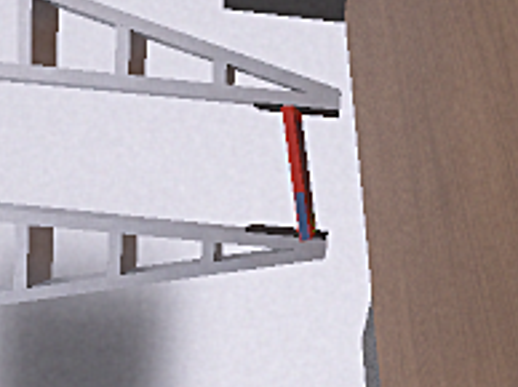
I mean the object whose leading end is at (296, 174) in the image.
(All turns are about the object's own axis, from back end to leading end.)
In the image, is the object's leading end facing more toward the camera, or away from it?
Toward

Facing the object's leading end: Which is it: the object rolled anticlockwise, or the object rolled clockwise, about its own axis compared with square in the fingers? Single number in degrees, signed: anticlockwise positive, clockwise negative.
13
